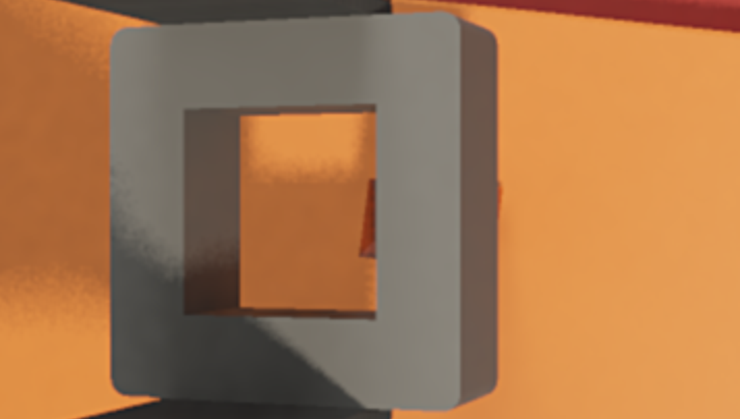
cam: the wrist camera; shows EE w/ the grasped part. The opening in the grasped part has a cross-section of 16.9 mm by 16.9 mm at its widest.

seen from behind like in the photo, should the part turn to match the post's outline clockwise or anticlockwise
clockwise
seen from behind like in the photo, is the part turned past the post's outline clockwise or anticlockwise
anticlockwise
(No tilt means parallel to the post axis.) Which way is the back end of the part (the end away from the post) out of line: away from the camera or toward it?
Away from the camera
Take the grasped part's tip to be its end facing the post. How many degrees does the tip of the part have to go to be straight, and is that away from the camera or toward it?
4°, away from the camera
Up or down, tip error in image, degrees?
Down 2°
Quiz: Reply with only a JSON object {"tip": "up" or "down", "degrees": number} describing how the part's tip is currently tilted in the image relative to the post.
{"tip": "down", "degrees": 2}
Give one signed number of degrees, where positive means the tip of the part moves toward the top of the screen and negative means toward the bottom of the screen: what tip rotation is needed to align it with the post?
2
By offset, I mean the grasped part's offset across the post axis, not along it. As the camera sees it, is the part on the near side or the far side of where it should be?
the far side
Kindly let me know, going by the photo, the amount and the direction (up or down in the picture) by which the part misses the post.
Up, 1.6 mm
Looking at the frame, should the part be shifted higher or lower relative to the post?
Lower
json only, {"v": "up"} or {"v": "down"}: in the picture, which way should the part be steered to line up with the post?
{"v": "down"}
